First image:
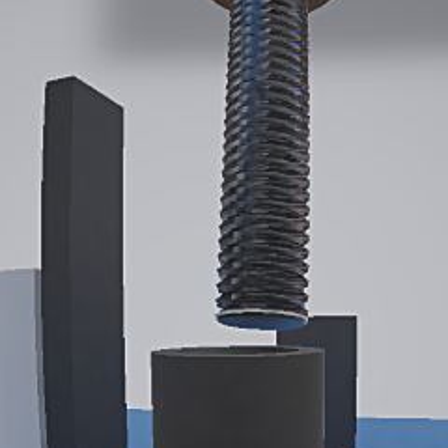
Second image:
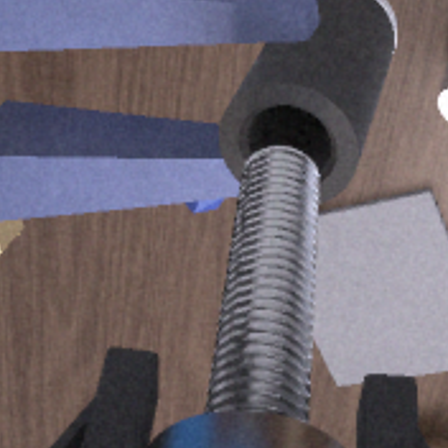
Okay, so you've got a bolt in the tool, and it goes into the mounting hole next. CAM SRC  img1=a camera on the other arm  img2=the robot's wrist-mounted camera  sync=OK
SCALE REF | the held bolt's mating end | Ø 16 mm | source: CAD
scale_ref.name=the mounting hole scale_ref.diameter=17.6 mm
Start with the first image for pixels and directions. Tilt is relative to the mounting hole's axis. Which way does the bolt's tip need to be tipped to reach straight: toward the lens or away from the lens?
Away from the lens, by 10°.

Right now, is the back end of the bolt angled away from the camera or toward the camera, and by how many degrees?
Away from the camera, 10 degrees

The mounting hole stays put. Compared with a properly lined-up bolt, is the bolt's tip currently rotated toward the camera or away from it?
The tip is rotated 10° toward the camera.

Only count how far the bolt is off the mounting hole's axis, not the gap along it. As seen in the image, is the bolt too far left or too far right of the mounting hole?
Too far right

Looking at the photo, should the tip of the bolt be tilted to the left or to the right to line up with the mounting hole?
To the right.

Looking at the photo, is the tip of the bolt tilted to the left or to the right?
To the left.
